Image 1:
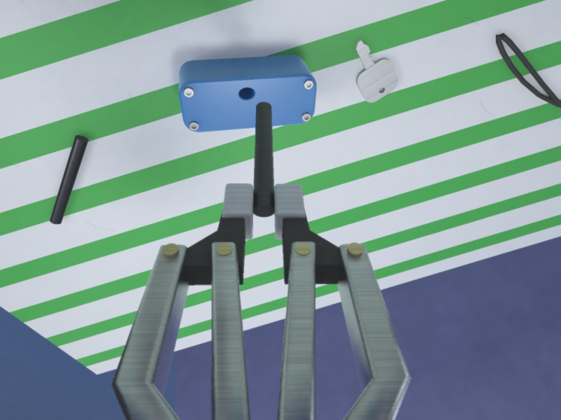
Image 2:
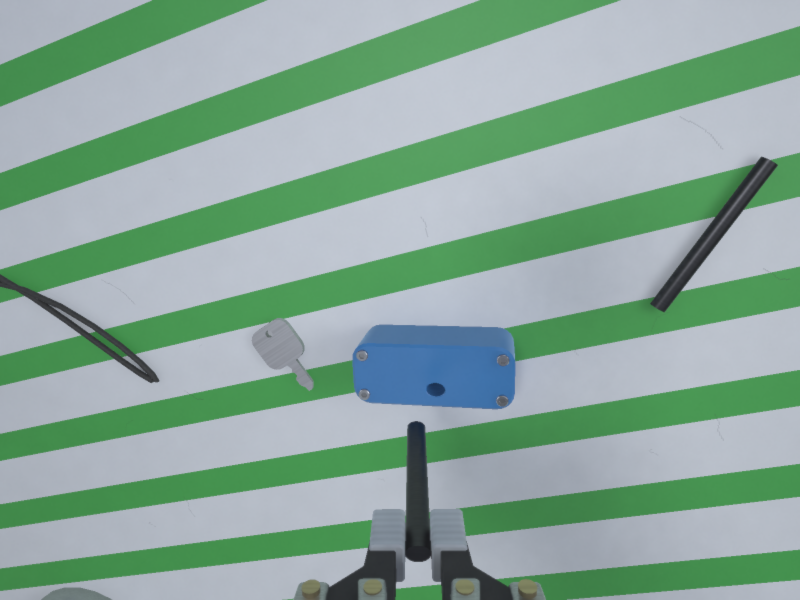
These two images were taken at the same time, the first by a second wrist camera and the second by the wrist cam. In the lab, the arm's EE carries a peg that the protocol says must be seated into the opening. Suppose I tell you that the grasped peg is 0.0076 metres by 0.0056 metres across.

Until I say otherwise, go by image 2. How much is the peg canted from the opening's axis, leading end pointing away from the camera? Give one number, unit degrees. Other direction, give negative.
3
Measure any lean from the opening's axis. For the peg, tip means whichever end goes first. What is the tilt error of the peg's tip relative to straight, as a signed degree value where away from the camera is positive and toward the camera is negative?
+3°
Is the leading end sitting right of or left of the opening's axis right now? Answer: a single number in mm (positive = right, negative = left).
-3.6
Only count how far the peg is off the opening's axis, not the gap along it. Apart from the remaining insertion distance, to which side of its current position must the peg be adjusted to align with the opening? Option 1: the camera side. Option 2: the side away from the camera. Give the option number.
1
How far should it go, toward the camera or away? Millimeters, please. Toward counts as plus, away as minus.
+6.1 mm
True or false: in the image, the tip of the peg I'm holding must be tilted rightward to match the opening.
True
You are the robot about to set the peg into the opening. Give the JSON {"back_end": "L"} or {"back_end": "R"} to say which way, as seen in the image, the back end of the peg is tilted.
{"back_end": "R"}
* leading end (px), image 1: (263, 107)
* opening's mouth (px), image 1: (246, 93)
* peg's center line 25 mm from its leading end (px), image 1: (263, 134)
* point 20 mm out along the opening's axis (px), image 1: (251, 111)
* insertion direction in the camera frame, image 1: [-0.19, -0.66, 0.73]
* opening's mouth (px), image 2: (435, 390)
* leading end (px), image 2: (416, 427)
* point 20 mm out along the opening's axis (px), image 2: (430, 410)
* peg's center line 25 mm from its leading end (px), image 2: (416, 459)
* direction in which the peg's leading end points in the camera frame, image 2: [0.02, -0.26, 0.97]
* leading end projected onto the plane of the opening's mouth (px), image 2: (424, 399)
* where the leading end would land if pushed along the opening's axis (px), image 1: (256, 84)
